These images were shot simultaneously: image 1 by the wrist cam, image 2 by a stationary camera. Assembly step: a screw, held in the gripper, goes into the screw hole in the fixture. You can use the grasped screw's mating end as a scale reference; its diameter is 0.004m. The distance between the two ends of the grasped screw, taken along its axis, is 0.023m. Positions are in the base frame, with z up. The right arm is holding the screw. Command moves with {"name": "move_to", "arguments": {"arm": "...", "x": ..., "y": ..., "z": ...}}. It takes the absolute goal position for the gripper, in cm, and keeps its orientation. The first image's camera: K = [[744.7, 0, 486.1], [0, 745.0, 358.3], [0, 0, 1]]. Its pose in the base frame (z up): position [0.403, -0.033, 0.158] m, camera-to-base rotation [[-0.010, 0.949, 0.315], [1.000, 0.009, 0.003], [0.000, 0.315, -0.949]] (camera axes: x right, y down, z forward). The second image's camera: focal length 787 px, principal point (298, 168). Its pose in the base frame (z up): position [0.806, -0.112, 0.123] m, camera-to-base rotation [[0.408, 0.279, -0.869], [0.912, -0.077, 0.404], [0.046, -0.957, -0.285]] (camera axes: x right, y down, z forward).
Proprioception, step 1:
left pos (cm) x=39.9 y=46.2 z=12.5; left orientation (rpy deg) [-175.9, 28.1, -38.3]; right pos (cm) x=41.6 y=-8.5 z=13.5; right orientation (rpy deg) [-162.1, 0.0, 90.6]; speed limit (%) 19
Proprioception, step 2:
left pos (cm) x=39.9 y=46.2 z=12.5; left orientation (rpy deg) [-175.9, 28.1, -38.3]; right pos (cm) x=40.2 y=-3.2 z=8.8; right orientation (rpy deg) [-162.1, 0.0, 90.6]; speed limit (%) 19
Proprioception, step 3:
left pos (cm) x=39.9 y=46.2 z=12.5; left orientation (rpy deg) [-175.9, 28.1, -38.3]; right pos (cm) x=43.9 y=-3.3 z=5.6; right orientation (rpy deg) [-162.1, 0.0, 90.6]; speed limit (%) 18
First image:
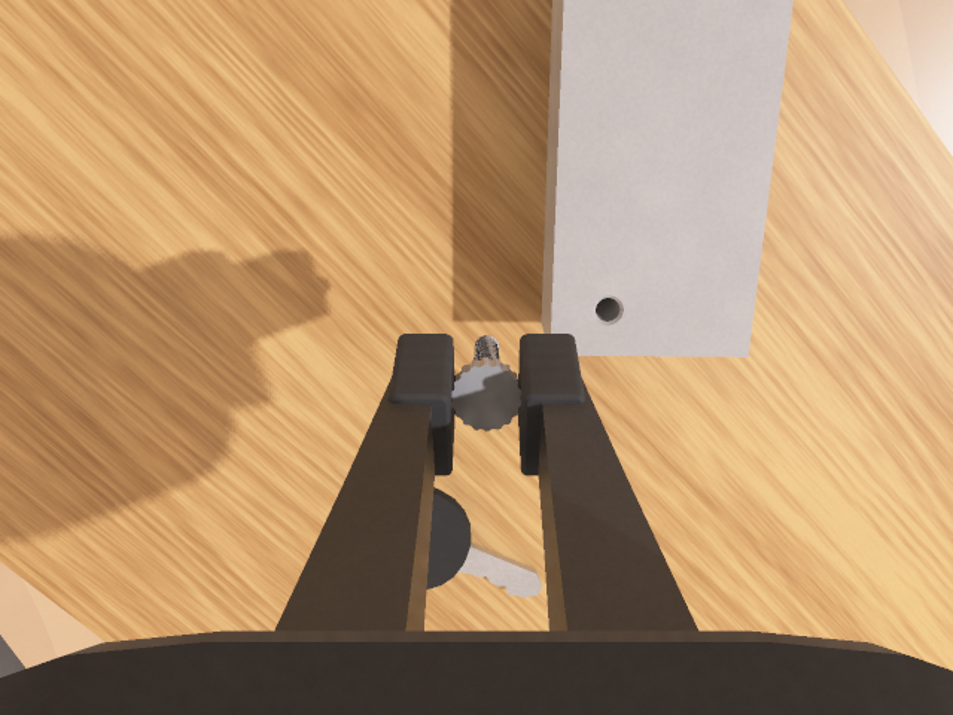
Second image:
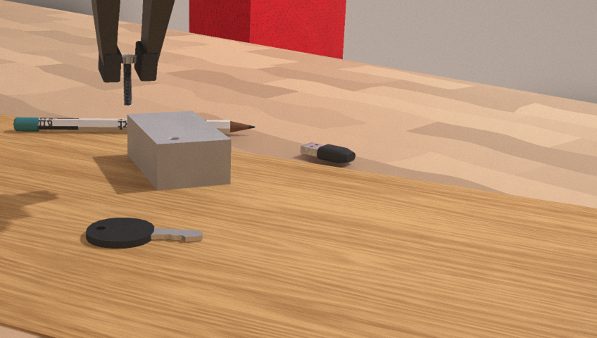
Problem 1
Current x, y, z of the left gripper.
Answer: x=39.9 y=46.2 z=12.5

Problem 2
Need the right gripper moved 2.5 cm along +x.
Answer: {"name": "move_to", "arguments": {"arm": "right", "x": 46.4, "y": -3.3, "z": 5.6}}

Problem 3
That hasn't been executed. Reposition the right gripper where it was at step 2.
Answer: {"name": "move_to", "arguments": {"arm": "right", "x": 40.2, "y": -3.2, "z": 8.8}}
